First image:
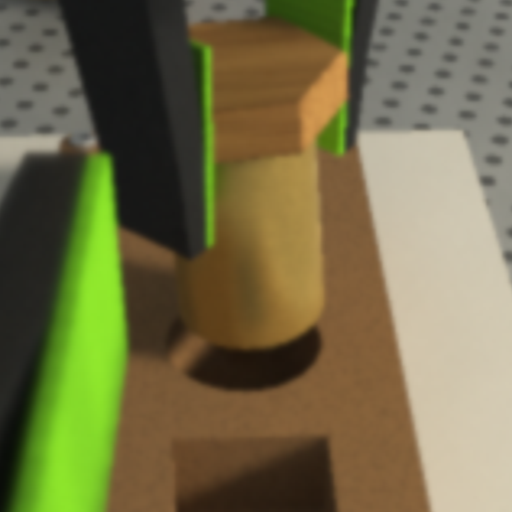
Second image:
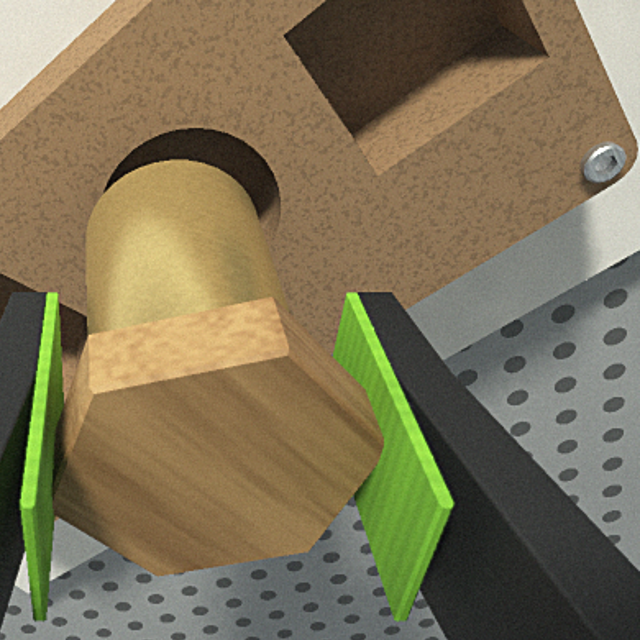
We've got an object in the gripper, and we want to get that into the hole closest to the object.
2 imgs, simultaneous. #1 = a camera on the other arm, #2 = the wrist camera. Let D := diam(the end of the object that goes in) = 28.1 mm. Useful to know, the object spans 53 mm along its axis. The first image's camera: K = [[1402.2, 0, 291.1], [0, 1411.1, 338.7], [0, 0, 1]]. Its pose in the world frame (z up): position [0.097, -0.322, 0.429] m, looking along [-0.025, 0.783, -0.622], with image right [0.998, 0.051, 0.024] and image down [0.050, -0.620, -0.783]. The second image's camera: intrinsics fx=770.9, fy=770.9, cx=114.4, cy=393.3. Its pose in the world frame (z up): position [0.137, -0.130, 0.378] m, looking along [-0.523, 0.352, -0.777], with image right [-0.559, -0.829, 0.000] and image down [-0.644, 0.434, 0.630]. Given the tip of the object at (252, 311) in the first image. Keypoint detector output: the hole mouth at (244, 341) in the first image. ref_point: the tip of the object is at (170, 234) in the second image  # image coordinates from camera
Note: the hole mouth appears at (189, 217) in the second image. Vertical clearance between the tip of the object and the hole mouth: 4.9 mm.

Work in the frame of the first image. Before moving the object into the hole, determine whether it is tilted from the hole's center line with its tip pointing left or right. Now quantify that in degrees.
Right, 5°
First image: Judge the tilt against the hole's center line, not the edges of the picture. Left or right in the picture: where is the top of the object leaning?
Left
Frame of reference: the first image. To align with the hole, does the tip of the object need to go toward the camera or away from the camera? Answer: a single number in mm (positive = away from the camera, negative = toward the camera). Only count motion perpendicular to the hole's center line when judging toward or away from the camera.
-3.1
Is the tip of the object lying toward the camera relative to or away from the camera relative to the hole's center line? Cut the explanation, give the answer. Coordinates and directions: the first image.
Away
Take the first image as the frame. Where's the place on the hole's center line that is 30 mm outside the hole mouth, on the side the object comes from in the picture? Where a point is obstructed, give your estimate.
(244, 211)
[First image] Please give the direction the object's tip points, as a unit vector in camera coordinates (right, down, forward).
[0.06, 0.79, 0.61]
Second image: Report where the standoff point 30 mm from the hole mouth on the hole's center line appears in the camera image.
(206, 315)
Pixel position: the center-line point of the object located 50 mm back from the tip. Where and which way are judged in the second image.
(209, 461)
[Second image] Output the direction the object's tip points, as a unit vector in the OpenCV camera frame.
[-0.04, -0.68, 0.73]
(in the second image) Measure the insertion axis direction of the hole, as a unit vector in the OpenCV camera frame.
[0.00, -0.63, 0.78]
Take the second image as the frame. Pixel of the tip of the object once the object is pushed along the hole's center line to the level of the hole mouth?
(169, 220)
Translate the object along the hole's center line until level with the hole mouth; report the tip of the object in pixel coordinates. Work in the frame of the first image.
(252, 331)
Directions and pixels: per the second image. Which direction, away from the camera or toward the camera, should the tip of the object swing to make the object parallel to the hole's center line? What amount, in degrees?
Away, 4°
